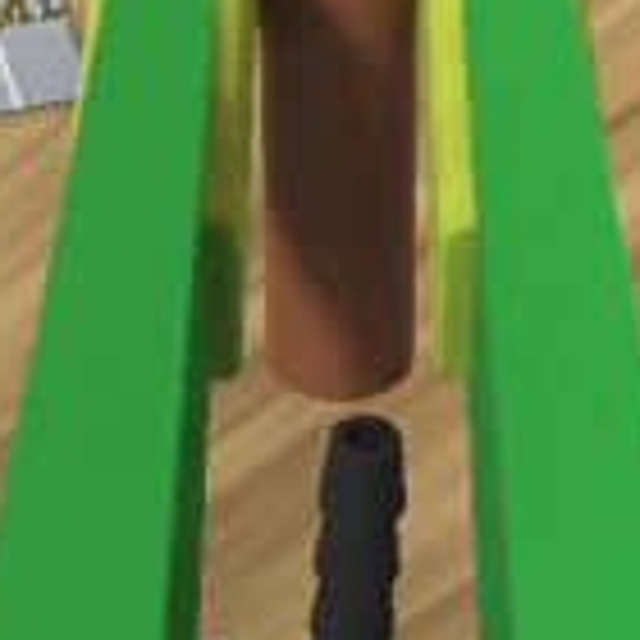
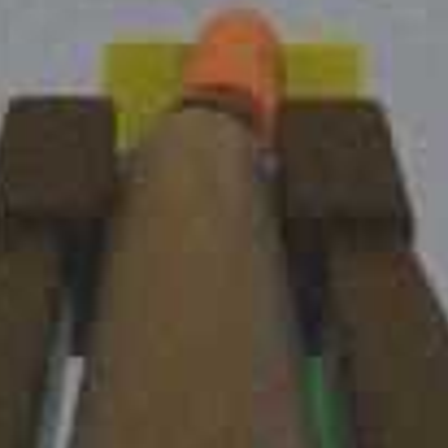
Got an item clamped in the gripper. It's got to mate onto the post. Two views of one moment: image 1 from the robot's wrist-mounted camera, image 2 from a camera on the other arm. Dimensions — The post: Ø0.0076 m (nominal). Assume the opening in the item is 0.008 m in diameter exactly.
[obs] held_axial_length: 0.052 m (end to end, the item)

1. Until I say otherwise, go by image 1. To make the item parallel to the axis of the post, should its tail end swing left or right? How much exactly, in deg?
3° right

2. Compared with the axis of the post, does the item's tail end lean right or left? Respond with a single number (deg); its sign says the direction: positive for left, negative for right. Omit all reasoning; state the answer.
3

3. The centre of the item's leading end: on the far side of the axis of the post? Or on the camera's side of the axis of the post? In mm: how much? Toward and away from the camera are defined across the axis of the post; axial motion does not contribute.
3.4 mm to the camera's side

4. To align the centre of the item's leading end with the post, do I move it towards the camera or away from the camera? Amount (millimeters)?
3.4 mm away

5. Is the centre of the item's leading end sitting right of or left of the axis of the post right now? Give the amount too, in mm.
2.5 mm left

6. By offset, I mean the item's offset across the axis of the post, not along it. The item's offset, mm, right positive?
-2.5 mm
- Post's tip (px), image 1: (366, 437)
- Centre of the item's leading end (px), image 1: (340, 359)
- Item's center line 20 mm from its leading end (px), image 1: (339, 141)
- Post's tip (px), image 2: (195, 122)
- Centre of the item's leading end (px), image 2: (220, 134)
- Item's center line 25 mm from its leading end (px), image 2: (230, 89)
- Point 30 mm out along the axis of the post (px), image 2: (195, 74)
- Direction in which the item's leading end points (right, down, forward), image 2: [-0.07, 0.06, -1.00]
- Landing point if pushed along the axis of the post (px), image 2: (221, 154)
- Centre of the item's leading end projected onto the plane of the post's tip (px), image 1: (333, 461)
